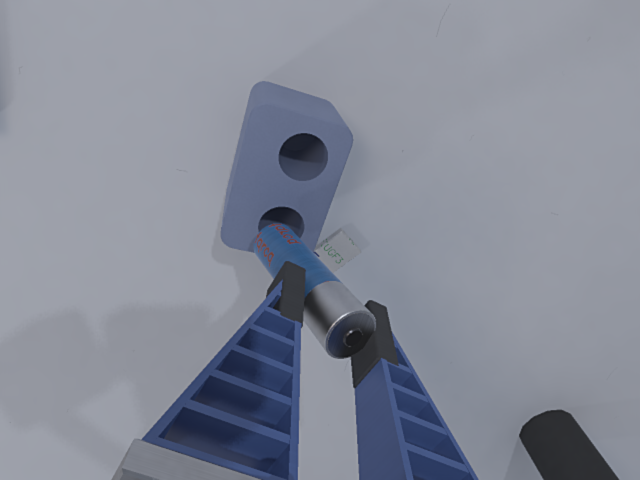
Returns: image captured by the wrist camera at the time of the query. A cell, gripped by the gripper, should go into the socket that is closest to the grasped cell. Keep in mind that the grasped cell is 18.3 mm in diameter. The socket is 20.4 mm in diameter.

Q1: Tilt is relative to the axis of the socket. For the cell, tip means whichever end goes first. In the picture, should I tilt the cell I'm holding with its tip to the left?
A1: No

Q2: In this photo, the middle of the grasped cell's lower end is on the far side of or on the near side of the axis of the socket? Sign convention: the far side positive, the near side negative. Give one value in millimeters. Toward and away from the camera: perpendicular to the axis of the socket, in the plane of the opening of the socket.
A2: 1.6

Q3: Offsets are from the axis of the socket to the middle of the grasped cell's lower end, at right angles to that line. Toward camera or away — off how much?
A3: 1.6 mm away from the camera.

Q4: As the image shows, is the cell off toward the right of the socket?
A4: No

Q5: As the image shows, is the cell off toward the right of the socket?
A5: No

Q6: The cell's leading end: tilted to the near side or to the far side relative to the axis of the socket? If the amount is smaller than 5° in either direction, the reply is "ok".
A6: ok

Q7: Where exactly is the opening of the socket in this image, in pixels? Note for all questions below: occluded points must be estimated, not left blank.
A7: (281, 227)

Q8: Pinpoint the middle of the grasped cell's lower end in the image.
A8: (273, 242)

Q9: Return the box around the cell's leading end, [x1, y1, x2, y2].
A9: [253, 222, 293, 261]

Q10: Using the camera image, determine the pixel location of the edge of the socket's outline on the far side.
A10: (283, 247)

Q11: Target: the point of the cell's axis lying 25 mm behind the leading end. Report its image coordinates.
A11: (298, 271)

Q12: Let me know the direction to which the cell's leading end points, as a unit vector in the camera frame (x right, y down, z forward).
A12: [-0.45, -0.43, 0.78]

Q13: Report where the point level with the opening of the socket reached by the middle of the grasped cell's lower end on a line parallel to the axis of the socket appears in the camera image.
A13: (272, 231)
